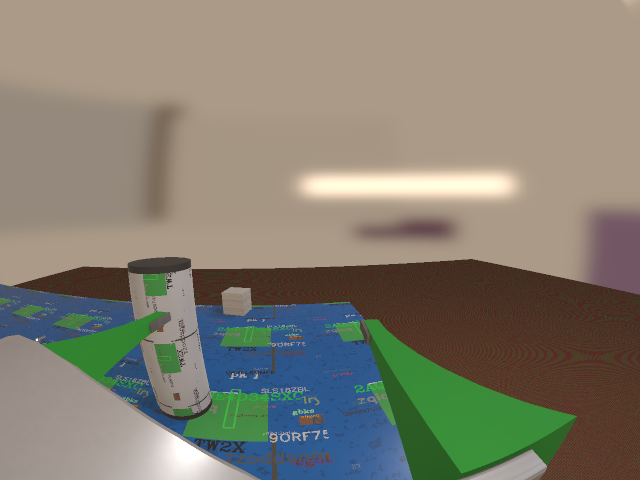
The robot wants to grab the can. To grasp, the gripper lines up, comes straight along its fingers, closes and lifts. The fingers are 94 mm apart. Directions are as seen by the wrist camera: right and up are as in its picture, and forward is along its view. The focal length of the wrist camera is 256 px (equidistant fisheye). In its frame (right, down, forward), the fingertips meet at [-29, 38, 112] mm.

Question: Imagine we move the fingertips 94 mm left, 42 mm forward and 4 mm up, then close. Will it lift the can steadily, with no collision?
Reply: No.
